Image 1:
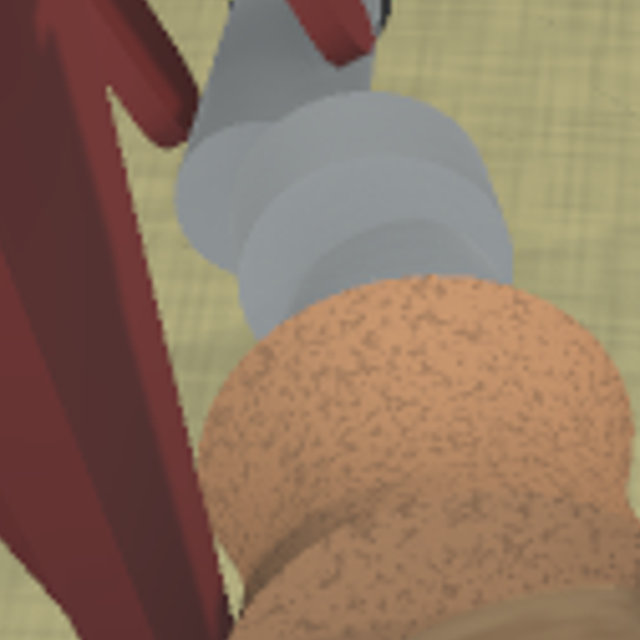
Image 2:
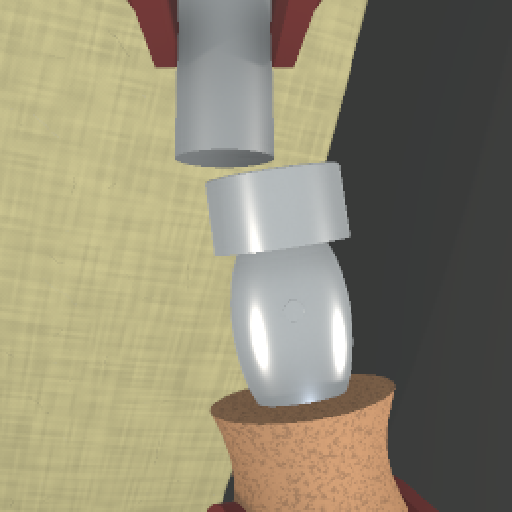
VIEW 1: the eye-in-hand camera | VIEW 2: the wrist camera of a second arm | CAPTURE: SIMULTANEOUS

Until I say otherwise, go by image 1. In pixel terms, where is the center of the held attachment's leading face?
[360, 205]
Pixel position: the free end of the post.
[264, 202]
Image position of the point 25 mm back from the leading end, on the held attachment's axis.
[387, 322]
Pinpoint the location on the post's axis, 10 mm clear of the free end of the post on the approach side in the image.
[255, 244]
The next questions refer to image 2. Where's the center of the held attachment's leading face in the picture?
[271, 173]
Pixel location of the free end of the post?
[224, 159]
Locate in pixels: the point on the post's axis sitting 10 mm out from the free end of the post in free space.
[224, 206]
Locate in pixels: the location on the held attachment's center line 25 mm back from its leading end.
[287, 289]
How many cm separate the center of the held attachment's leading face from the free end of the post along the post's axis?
0.24 cm
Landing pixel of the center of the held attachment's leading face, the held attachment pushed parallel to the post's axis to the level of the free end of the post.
[271, 162]
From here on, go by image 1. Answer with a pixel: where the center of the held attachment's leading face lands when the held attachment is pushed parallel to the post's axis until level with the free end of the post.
[362, 196]
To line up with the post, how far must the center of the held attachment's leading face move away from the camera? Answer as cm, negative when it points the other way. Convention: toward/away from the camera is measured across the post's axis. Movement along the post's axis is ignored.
0.27
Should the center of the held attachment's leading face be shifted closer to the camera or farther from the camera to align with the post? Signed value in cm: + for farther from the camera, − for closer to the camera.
0.27
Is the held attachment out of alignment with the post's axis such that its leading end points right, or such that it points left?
Left
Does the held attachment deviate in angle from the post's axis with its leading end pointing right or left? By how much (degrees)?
9° left
